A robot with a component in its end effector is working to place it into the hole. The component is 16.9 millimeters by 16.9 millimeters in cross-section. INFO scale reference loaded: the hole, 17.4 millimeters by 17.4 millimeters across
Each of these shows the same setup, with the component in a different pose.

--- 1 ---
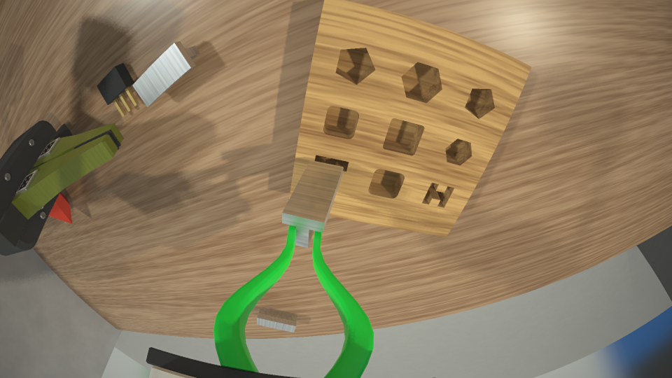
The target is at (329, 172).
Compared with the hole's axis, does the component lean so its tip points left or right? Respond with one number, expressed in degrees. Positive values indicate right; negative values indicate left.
8
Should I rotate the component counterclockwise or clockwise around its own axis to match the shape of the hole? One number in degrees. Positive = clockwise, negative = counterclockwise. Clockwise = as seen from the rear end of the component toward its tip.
6
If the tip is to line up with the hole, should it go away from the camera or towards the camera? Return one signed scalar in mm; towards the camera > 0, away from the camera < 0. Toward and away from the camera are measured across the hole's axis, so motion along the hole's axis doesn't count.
0
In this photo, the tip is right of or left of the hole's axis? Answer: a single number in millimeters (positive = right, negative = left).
-2
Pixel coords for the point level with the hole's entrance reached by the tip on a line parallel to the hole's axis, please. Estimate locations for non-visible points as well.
(326, 171)
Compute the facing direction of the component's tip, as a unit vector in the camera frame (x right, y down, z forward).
[0.20, -0.58, 0.79]

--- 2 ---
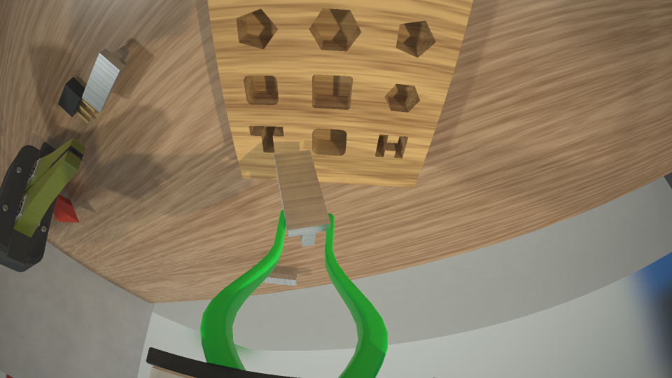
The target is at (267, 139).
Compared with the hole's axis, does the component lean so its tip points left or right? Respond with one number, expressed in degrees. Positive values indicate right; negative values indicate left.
-17
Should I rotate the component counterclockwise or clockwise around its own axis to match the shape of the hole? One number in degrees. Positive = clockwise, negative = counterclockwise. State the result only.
-3
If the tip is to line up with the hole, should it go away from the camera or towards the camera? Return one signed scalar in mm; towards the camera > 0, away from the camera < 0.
2
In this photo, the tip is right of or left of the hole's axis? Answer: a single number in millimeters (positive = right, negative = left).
15
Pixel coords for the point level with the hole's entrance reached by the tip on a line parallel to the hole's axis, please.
(295, 149)
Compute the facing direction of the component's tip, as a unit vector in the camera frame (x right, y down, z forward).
[-0.25, -0.79, 0.56]
